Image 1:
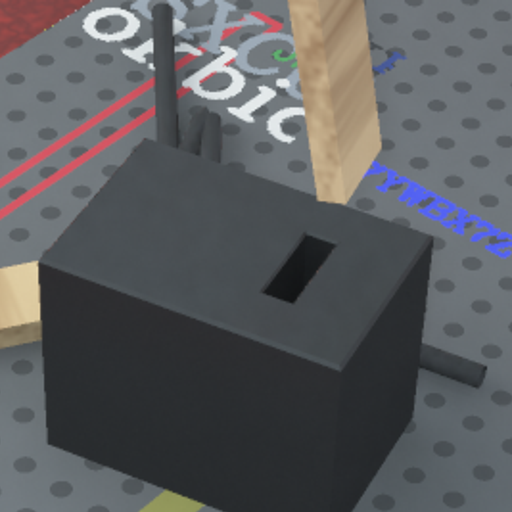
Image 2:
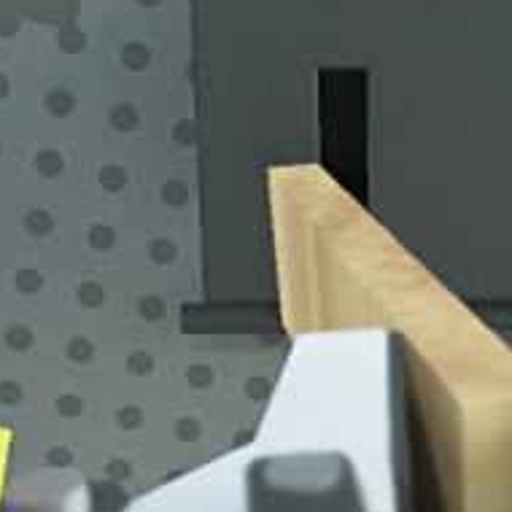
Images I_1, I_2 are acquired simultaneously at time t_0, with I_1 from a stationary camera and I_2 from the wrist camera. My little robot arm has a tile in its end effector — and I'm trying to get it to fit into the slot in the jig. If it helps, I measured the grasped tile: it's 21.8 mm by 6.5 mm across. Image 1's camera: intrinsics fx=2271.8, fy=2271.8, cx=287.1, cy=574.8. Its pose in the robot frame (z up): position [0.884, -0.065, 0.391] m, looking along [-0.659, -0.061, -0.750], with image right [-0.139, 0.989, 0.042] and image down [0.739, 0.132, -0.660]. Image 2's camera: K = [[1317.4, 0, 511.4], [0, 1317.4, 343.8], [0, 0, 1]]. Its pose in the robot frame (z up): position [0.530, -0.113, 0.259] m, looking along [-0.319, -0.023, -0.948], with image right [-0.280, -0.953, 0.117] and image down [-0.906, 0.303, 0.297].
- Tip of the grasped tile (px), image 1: (350, 174)
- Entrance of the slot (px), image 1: (300, 266)
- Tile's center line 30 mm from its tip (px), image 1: (333, 53)
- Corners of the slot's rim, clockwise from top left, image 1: (306, 232), (336, 242), (292, 302), (262, 291)
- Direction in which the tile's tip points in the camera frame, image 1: [0.13, 0.72, 0.68]
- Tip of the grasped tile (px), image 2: (299, 244)
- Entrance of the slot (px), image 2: (343, 146)
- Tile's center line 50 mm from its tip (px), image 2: (377, 351)
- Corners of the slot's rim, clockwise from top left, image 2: (317, 69), (367, 70), (368, 219), (320, 219)
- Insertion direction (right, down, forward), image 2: [-0.12, -0.30, 0.95]
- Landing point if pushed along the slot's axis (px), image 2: (304, 213)
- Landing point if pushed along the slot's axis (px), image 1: (344, 248)
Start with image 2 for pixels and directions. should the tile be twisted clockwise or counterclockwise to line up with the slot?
clockwise
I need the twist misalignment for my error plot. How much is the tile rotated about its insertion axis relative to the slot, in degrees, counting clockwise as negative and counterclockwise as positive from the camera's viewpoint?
4°
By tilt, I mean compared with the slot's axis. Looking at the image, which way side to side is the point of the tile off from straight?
Left
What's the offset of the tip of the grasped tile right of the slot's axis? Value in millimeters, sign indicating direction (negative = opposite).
-6.4
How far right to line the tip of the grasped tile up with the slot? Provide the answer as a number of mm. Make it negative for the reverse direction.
+6.4
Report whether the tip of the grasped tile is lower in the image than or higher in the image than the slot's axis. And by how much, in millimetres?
Lower, 10.2 mm
